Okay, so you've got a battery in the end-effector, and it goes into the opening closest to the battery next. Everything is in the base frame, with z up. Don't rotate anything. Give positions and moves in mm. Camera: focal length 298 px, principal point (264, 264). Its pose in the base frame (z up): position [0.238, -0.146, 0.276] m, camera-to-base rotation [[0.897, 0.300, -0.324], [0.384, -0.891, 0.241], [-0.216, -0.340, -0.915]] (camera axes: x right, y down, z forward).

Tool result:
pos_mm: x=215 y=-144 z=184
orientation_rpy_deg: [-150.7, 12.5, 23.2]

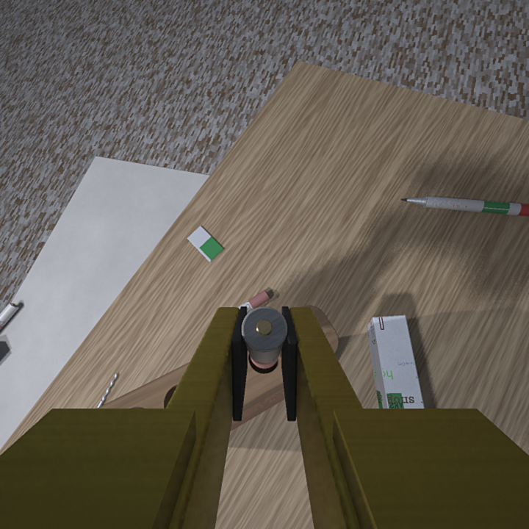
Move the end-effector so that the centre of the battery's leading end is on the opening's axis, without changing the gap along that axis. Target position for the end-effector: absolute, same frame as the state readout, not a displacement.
x=215 y=-144 z=184
